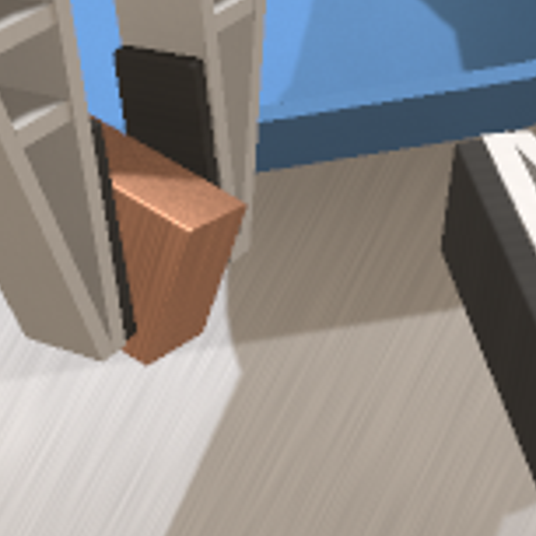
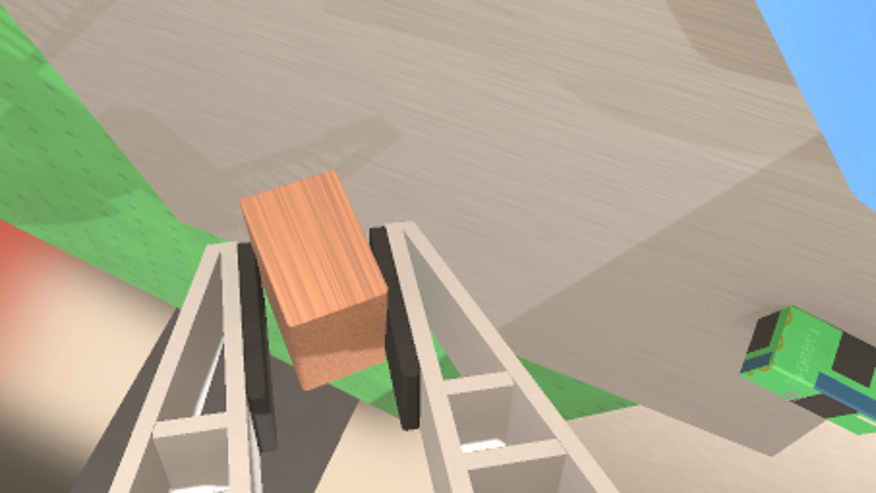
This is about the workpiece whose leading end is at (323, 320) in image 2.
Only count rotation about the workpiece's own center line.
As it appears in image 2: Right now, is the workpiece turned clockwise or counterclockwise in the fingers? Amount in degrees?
13° counterclockwise
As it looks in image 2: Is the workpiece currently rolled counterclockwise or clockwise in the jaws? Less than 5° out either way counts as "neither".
counterclockwise
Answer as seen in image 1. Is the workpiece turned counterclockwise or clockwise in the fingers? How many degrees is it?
13° clockwise
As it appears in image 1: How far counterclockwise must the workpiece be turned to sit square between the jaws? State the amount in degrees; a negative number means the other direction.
13
